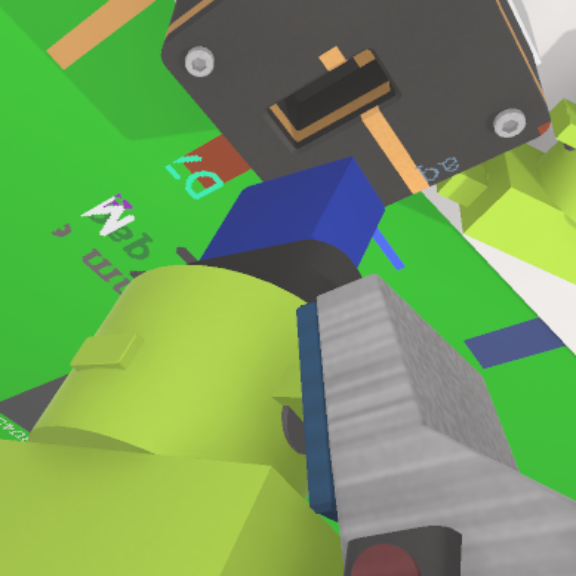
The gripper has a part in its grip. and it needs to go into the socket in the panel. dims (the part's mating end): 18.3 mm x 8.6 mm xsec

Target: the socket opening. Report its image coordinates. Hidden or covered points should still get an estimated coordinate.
[329, 104]
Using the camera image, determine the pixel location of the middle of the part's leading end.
[312, 195]
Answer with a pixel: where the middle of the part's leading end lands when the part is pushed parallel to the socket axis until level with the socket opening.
[319, 62]
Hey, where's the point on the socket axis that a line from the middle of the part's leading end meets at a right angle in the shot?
[325, 238]
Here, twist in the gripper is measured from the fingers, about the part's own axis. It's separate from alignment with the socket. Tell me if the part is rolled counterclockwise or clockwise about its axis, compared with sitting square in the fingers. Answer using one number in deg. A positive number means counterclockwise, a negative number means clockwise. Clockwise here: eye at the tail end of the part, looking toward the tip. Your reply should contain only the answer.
-1
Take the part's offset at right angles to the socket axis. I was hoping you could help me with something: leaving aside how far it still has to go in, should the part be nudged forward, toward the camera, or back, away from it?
back
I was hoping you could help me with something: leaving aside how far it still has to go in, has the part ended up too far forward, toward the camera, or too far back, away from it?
forward
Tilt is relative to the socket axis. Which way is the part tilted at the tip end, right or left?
Right
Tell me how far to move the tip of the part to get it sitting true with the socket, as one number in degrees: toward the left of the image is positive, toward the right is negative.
19°
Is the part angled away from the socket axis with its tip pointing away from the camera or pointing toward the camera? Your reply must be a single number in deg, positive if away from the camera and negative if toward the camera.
-6
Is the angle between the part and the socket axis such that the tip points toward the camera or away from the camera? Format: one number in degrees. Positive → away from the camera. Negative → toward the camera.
-6
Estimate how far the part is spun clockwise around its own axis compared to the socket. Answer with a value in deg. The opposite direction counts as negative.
0
